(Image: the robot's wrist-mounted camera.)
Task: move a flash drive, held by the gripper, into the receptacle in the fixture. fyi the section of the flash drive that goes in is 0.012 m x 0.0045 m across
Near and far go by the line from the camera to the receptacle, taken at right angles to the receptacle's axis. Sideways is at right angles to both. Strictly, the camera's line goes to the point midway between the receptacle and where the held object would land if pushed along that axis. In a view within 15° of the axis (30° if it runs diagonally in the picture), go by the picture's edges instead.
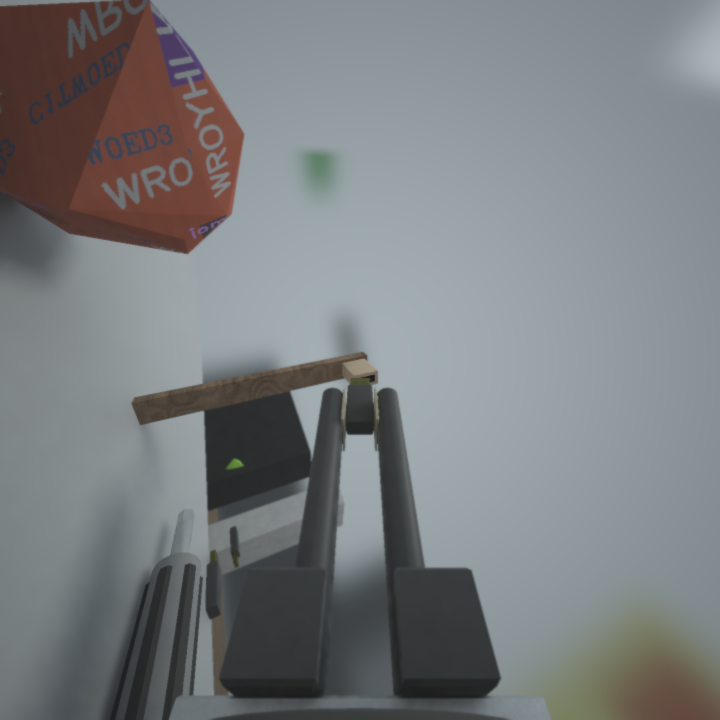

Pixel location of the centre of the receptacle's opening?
(366, 379)
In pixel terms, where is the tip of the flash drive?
(359, 380)
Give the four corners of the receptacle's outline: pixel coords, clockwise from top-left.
(357, 378), (375, 374), (375, 381), (357, 385)
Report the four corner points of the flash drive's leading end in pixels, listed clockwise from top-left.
(350, 377), (369, 377), (369, 384), (350, 384)
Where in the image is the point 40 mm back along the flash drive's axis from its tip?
(359, 418)
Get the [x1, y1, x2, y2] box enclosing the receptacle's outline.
[357, 374, 375, 385]
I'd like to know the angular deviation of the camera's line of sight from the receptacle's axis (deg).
35°
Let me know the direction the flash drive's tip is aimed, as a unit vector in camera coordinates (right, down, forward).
[0.00, -0.42, 0.91]
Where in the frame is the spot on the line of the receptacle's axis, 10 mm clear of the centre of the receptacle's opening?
(373, 386)
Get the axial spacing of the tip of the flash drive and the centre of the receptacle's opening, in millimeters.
5 mm
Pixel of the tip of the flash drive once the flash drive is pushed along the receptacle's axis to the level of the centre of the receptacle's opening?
(357, 377)
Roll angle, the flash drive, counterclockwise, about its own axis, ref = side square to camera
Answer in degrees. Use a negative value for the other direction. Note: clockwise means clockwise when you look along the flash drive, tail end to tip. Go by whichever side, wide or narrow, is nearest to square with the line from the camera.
0
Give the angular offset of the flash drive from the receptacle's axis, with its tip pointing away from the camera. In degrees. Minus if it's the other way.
14
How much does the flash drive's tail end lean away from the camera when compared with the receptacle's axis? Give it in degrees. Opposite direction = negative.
-14
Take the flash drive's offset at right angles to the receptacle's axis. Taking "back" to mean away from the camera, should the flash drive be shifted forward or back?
back
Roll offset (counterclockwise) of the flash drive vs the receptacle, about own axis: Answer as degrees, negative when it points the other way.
-2
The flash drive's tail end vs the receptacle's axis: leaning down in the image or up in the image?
down
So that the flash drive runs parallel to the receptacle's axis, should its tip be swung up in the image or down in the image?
down
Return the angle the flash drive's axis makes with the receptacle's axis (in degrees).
24°
